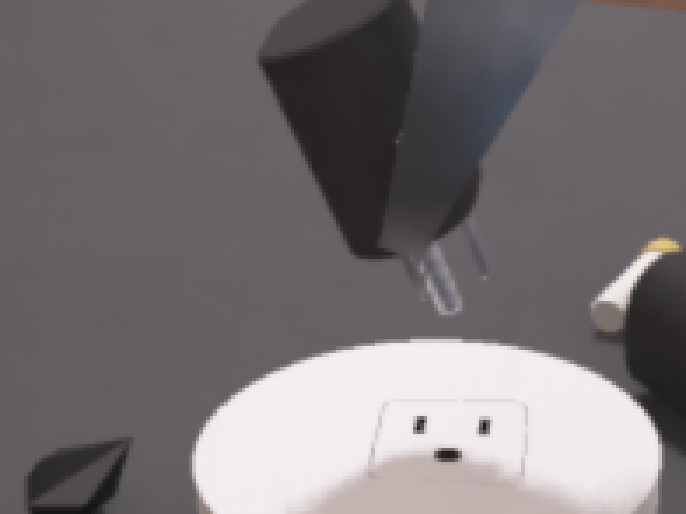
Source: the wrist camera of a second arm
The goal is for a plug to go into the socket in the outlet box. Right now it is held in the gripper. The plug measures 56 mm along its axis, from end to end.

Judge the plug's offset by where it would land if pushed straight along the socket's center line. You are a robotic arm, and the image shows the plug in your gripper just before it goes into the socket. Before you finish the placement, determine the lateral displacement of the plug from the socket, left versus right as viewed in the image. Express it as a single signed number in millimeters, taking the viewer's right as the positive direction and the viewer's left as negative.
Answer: +1.3 mm
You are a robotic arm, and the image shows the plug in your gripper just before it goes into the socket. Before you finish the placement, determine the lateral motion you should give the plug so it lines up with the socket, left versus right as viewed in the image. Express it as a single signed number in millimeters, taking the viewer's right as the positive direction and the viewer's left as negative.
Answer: -1.3 mm
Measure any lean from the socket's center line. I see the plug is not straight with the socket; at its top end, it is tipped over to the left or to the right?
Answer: It is tipped to the left.
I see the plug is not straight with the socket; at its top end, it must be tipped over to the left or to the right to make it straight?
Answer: It must be tipped to the right.
